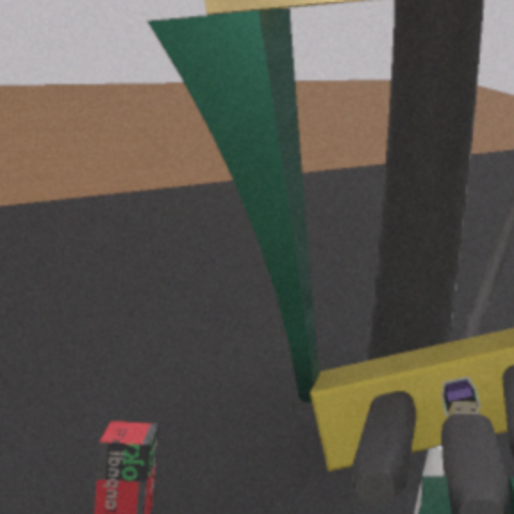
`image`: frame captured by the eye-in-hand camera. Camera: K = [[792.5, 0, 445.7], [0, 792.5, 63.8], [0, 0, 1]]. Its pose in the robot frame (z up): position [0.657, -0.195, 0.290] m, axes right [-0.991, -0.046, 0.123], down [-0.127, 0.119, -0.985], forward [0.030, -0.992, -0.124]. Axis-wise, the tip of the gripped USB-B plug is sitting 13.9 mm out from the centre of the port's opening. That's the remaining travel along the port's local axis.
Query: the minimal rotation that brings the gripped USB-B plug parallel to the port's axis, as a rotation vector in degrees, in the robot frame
[-5, 0, -3]

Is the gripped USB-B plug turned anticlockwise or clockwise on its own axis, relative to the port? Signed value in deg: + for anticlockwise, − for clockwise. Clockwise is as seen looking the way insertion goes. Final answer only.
-15

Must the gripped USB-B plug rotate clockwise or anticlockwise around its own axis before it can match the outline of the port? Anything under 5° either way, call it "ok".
anticlockwise

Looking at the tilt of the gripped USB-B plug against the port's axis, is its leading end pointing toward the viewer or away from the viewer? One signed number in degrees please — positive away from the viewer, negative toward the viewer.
4

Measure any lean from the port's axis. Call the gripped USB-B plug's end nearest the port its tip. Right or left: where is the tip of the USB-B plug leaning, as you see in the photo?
left

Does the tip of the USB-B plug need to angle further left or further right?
Further right

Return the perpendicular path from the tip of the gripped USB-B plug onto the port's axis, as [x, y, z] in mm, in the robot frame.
[1.3, 0.1, -0.5]

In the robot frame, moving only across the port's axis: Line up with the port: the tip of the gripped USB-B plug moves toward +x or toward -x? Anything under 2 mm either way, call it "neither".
neither

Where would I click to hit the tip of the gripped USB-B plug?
(464, 416)

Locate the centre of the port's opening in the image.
(459, 395)

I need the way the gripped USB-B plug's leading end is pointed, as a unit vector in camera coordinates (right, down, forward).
[-0.04, 0.09, 1.00]

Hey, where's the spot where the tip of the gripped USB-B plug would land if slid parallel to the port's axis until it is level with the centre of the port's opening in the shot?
(464, 394)

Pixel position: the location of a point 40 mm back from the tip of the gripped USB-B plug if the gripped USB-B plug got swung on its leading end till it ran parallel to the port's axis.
(462, 505)

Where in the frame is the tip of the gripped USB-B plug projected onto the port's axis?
(458, 418)
